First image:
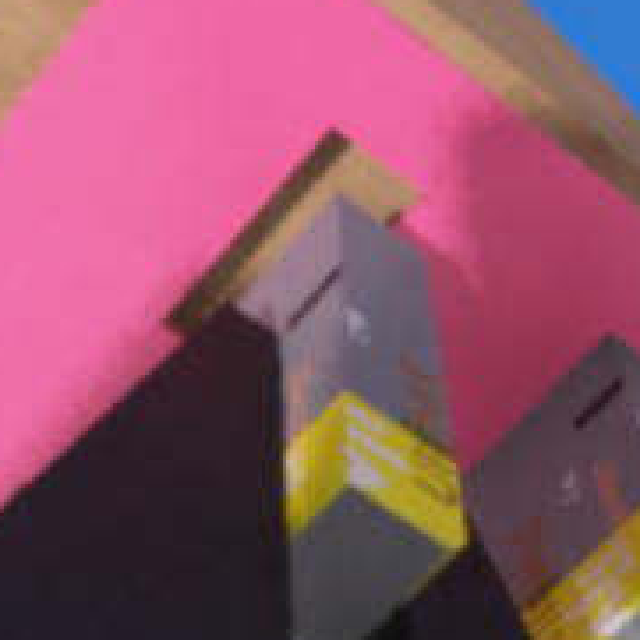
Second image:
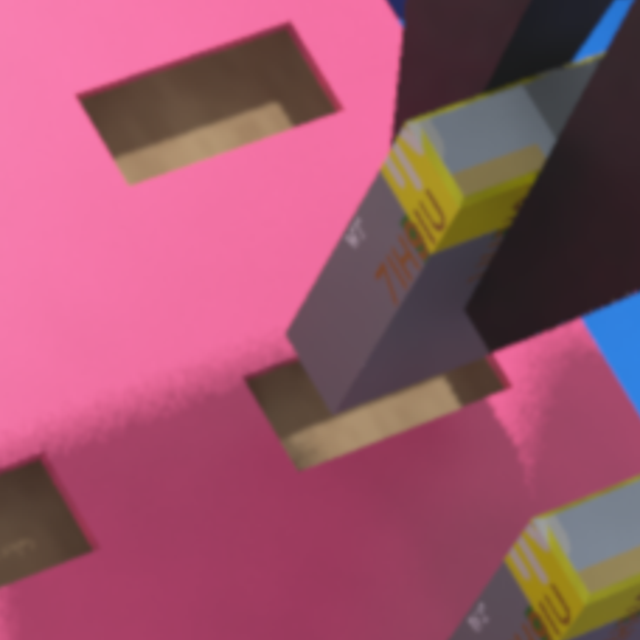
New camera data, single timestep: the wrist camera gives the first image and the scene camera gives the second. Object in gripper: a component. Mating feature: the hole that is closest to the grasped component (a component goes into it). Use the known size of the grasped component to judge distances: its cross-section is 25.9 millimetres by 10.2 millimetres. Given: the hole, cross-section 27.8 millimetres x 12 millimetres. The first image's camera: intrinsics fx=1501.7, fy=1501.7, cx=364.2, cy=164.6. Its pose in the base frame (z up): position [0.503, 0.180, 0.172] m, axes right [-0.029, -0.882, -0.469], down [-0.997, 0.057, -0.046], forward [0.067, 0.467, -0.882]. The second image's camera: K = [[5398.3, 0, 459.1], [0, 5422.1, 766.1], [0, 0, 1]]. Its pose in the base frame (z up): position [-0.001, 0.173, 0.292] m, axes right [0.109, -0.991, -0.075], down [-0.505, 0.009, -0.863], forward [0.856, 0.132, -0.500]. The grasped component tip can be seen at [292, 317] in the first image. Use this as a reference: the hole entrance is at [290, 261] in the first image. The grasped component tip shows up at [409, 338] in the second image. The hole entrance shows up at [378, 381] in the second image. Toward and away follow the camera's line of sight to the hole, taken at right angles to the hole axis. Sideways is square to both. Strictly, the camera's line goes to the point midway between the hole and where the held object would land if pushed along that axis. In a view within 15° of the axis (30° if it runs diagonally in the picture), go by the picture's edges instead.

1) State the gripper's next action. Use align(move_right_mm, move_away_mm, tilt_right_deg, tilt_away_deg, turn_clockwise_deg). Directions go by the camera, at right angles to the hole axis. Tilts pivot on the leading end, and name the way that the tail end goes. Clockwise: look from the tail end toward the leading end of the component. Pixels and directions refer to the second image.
align(-0.3, 0.4, 0, 0, 0)
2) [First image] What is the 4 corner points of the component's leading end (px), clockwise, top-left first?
[338, 197], [413, 251], [248, 428], [175, 380]
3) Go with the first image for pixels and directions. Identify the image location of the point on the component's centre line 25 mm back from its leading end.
[288, 479]
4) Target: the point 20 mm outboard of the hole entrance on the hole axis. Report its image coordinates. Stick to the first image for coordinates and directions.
[287, 370]
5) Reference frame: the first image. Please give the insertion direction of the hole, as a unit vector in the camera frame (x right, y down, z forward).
[-0.03, -0.41, 0.91]
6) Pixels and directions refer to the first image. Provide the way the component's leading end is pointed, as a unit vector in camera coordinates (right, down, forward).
[-0.03, -0.41, 0.91]
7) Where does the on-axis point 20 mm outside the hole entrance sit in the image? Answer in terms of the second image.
[438, 285]
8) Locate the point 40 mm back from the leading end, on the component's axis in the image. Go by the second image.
[536, 133]
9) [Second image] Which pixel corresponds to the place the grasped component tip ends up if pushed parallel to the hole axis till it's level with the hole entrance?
[380, 386]
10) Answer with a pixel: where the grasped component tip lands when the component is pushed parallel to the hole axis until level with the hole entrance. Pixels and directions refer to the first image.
[293, 265]
